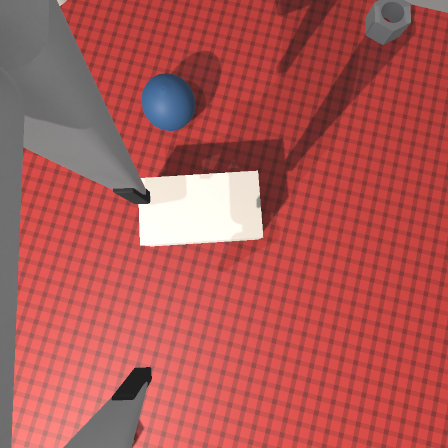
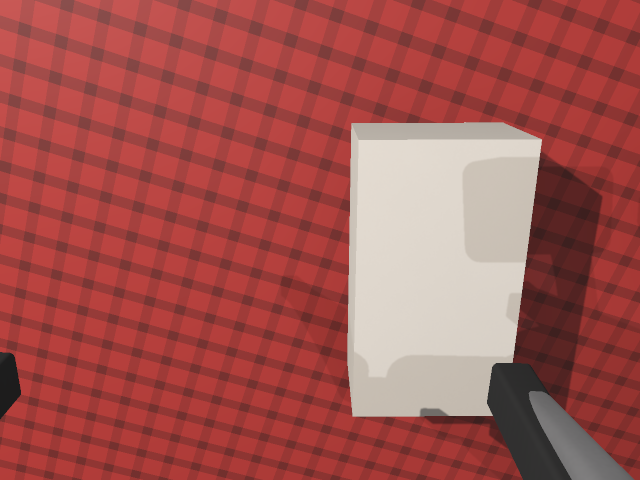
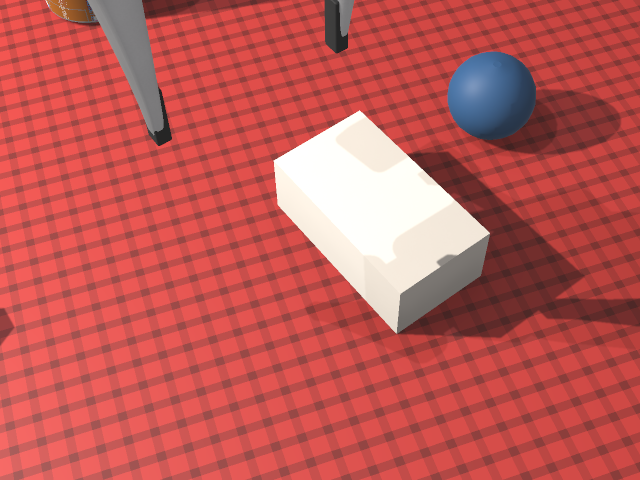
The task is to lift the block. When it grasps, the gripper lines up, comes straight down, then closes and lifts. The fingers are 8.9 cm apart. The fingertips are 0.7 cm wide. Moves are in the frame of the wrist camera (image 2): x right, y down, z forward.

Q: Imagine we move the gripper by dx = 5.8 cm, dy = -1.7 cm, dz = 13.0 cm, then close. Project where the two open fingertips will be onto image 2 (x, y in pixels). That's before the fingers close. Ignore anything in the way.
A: [323, 259] and [533, 264]

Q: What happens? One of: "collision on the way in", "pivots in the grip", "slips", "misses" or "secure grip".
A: secure grip

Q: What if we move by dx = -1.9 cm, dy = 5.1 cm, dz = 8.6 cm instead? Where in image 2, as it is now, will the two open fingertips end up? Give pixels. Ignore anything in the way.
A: [99, 464] and [359, 468]

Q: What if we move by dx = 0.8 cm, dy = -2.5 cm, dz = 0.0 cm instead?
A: [63, 243] and [531, 254]
